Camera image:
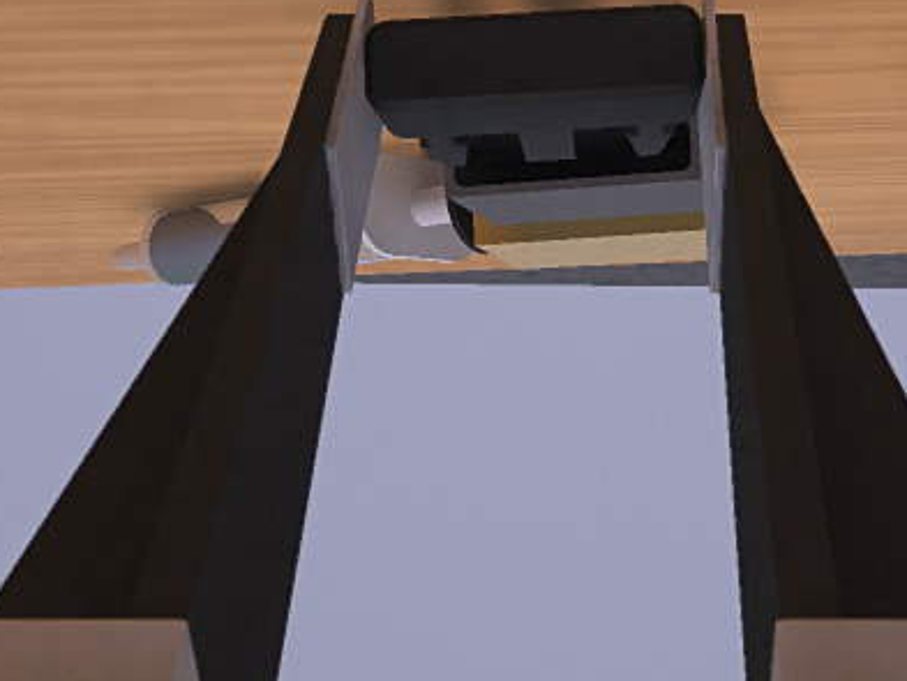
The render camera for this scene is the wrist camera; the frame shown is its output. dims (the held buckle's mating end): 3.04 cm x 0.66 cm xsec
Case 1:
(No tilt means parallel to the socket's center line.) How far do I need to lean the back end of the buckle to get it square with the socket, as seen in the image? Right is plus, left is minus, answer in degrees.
-8°
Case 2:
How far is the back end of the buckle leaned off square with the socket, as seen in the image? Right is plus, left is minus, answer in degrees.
8°
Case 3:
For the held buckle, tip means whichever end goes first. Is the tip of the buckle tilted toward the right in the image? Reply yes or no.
no
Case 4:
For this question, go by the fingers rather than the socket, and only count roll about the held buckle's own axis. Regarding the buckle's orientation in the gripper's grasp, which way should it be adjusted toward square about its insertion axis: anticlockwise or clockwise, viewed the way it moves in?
Clockwise
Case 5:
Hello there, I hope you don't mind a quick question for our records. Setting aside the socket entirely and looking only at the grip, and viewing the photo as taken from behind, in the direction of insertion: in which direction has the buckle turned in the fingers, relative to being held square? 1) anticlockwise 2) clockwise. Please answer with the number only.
1
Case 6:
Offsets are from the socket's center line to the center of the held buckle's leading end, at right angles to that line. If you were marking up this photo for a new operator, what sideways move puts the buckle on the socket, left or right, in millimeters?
Right, 1 mm
